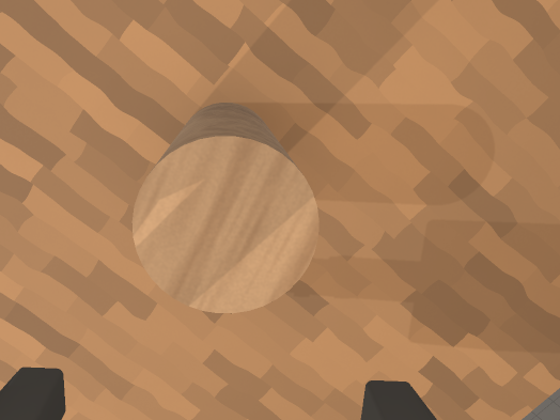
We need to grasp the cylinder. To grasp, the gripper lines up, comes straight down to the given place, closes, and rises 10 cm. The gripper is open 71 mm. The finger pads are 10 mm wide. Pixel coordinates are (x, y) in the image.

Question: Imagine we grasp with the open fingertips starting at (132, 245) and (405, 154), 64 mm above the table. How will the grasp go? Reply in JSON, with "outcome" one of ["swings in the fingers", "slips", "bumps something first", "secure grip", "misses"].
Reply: {"outcome": "secure grip"}
